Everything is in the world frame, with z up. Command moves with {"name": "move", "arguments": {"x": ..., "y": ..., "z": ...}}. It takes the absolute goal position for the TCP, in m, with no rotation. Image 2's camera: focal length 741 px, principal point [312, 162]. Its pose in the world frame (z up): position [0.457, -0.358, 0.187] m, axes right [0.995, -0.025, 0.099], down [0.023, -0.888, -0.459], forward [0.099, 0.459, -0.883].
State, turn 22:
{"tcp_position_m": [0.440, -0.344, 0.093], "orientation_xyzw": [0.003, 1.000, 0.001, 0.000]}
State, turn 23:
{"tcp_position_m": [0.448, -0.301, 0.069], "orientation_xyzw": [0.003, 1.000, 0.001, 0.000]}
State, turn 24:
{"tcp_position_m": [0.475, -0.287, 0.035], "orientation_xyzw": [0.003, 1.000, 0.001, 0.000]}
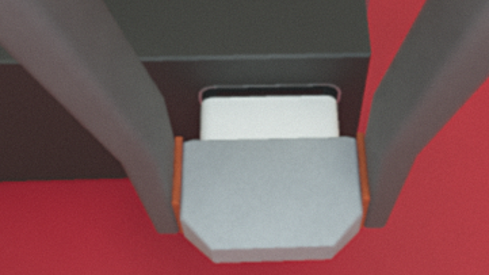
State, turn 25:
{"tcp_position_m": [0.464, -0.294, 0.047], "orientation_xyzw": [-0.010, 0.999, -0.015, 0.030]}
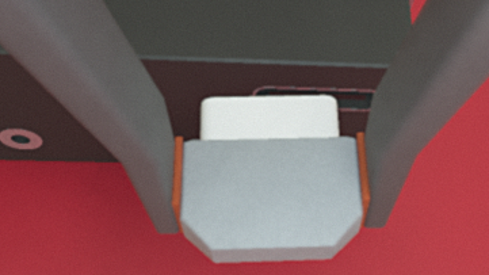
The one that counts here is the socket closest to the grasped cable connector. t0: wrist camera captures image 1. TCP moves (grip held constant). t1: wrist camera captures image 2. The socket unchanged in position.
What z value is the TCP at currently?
0.047 m
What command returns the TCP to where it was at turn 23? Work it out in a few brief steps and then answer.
Now at [0.464, -0.294, 0.047]
Move by [-0.016, -0.007, 0.022]
x: 0.464 - 0.016 = 0.448
y: -0.294 - 0.007 = -0.301
z: 0.047 + 0.022 = 0.069
Answer: {"name": "move", "arguments": {"x": 0.448, "y": -0.301, "z": 0.069}}
